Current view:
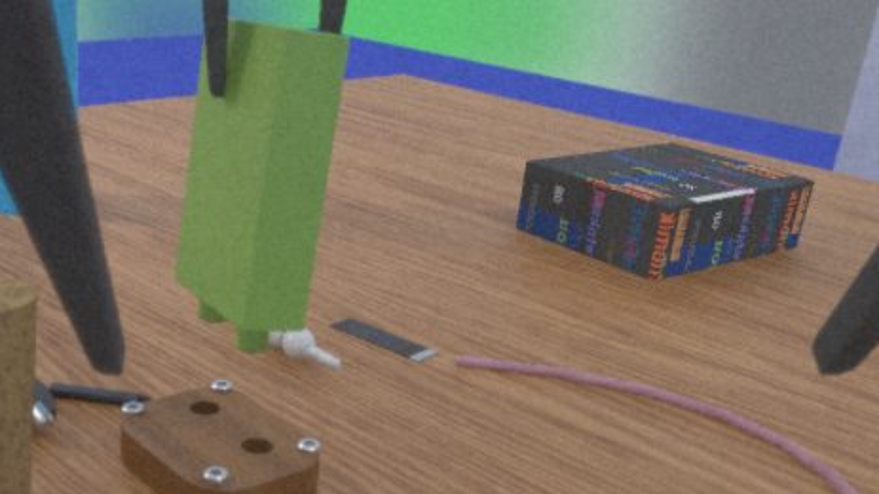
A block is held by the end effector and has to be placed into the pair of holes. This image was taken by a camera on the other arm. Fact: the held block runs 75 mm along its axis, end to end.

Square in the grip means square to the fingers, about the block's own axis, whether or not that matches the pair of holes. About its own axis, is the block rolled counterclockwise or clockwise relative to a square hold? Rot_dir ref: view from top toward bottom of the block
Counterclockwise
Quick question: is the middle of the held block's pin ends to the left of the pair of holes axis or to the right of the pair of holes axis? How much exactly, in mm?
Left, 1 mm
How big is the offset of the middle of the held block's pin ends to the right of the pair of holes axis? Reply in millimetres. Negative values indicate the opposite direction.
-1
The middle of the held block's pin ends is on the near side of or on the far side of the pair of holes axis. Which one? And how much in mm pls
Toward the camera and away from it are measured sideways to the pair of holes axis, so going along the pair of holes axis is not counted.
Near side, 3 mm
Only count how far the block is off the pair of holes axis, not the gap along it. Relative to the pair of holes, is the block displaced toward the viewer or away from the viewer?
Toward the viewer
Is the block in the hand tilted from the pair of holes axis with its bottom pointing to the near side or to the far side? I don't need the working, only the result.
Near side
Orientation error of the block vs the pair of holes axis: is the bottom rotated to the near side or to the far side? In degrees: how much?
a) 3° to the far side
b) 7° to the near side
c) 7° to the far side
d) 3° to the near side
b
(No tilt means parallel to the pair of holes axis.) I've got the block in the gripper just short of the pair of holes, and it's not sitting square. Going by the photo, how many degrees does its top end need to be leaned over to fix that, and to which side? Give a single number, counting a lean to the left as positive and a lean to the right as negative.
5°
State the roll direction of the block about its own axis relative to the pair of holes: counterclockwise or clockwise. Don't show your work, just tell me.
Clockwise
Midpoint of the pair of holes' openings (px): (230, 426)
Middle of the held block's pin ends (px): (231, 333)
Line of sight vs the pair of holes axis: 62°
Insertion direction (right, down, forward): [-0.07, 0.91, 0.42]
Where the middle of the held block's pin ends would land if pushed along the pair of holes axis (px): (226, 431)
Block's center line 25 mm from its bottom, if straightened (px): (235, 239)
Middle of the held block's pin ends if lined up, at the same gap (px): (234, 329)
